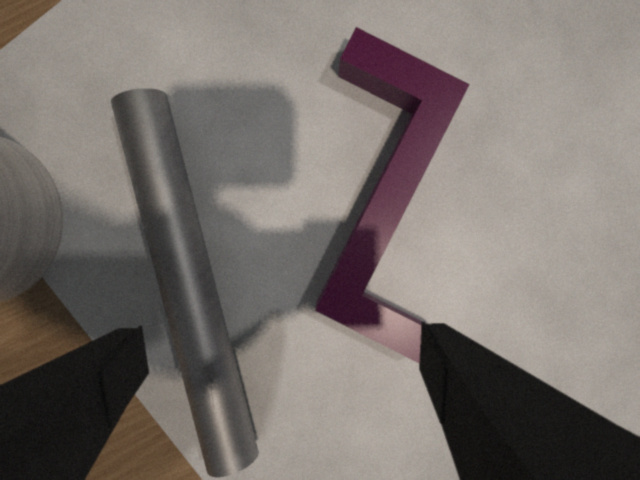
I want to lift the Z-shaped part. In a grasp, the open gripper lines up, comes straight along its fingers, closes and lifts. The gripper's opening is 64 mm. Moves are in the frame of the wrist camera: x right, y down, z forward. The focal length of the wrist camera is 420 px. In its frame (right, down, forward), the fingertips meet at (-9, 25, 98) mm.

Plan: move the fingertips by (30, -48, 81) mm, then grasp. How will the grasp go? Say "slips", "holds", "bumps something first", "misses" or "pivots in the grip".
holds

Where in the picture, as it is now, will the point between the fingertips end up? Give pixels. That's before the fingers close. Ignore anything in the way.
(368, 185)

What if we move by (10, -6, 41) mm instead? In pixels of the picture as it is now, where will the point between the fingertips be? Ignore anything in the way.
(324, 297)

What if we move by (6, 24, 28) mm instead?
(312, 403)

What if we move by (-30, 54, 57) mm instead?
(215, 455)

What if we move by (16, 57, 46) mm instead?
(342, 479)
